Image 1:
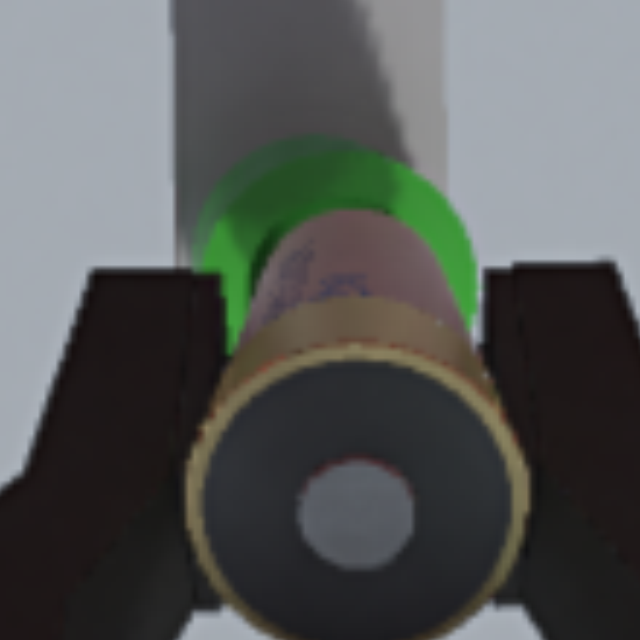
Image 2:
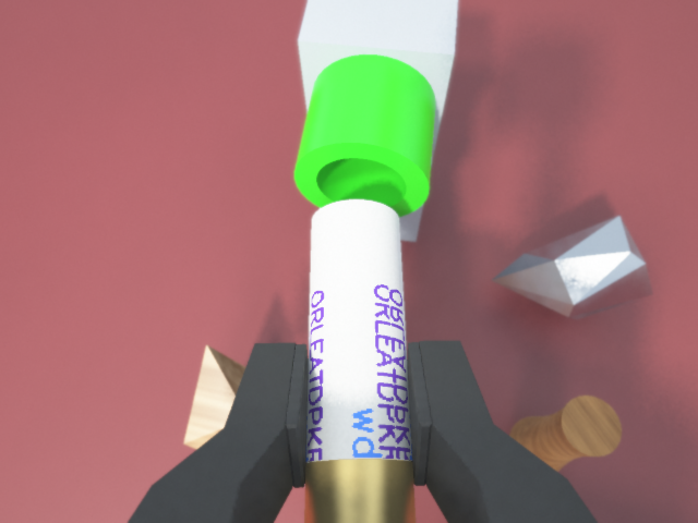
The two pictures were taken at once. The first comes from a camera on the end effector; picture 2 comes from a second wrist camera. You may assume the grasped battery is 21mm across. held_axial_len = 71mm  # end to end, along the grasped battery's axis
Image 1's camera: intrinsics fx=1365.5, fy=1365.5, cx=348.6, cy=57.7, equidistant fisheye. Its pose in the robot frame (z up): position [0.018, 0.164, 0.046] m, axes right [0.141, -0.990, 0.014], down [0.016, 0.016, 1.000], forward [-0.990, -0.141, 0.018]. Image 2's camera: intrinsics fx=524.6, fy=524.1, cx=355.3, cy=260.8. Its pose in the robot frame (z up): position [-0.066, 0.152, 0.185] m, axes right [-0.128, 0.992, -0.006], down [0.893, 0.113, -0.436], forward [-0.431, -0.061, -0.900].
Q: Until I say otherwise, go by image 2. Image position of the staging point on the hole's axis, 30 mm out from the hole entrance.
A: [344, 298]
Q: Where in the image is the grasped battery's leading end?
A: [355, 221]
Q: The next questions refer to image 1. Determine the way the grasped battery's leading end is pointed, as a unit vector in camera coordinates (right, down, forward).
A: [0.00, 0.00, 1.00]
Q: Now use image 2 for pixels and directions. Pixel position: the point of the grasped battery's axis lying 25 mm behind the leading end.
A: [357, 320]
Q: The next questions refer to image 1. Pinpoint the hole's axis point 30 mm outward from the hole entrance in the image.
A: [382, 348]
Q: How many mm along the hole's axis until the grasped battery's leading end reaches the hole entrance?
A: 9.8 mm
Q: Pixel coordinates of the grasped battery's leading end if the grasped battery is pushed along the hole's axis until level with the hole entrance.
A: [341, 286]
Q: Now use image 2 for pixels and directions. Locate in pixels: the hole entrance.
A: [361, 186]
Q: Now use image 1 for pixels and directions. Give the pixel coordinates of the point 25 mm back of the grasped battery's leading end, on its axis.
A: [354, 350]
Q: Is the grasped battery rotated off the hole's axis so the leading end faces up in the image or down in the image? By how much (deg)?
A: 1 degree down
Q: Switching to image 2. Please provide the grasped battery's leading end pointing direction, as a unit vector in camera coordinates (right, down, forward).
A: [-0.01, -0.91, 0.42]
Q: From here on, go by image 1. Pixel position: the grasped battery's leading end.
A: [353, 302]
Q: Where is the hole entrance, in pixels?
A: [340, 291]
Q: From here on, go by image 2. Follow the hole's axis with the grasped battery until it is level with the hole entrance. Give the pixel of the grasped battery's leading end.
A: [360, 187]
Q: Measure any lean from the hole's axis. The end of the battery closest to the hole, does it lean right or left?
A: It leans left.
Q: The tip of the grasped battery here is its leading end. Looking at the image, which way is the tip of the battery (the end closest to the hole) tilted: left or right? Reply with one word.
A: left
